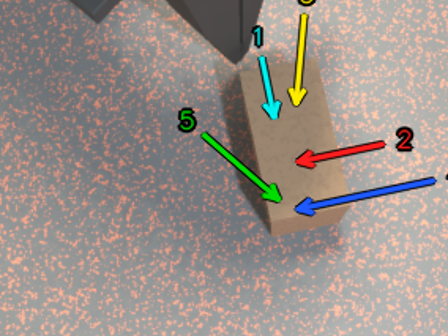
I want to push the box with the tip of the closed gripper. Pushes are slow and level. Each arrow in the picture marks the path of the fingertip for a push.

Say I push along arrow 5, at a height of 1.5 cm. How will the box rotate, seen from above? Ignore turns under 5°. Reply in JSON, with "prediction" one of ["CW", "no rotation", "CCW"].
{"prediction": "CCW"}
